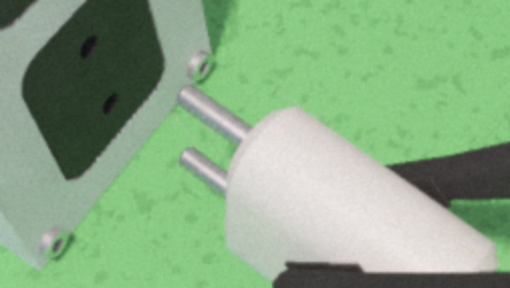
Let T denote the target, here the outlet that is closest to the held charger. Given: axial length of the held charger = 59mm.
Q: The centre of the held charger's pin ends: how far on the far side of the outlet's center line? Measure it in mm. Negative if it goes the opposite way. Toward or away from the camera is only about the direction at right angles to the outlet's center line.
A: -0.1

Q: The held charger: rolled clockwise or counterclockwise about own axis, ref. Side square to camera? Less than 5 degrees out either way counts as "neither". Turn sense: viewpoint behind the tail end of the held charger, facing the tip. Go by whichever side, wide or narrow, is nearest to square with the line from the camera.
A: Clockwise

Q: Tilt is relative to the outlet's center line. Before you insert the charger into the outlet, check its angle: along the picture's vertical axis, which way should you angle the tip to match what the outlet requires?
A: Down

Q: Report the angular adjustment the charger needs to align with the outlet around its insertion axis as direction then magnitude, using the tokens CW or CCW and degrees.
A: CCW 7

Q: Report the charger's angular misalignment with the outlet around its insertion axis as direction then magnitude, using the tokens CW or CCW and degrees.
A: CW 7

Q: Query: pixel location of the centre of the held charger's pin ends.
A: (183, 125)

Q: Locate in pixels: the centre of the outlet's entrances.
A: (100, 76)

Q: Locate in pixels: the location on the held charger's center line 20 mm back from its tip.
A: (271, 189)

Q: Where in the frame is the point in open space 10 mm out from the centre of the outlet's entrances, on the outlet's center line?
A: (141, 100)

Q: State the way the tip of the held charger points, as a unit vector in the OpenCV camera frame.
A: [-0.80, -0.57, 0.22]

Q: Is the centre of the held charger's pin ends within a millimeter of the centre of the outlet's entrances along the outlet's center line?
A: No

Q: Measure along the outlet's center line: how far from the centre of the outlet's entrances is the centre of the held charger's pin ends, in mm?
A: 19.8 mm

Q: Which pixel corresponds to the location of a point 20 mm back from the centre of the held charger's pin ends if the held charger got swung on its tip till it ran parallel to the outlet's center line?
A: (277, 179)

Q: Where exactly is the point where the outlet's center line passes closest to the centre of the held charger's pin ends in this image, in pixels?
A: (184, 125)

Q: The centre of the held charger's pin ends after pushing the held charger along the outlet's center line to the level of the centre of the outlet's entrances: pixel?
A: (100, 76)
